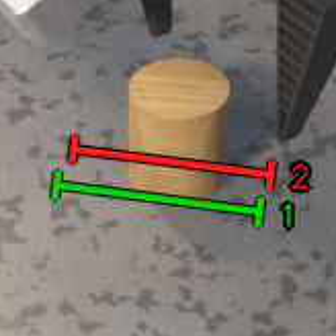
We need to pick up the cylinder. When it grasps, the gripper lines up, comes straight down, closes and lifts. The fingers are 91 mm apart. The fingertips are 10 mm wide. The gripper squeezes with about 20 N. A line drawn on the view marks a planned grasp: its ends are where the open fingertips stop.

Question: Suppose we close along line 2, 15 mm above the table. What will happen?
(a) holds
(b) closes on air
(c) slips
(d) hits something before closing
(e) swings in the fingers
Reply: a
